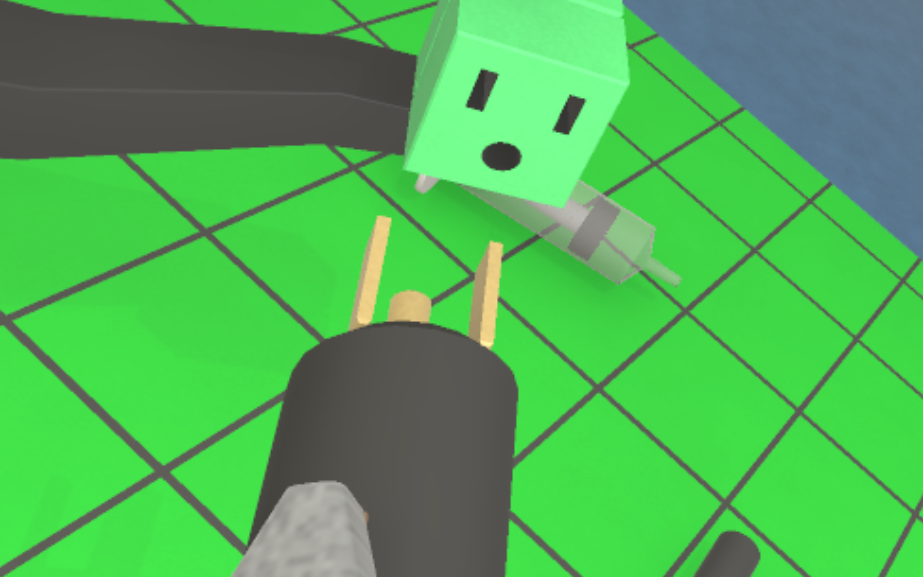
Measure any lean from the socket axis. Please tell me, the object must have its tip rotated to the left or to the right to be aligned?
To the left.
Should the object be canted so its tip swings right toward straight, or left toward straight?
Left
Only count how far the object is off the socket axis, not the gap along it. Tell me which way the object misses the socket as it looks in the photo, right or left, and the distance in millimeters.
Left, 10.2 millimeters
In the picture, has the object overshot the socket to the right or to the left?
It has overshot to the left.
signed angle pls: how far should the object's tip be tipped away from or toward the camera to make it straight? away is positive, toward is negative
+2°
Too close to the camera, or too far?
Too close.
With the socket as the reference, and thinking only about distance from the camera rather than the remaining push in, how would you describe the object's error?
Closer to the camera than the target
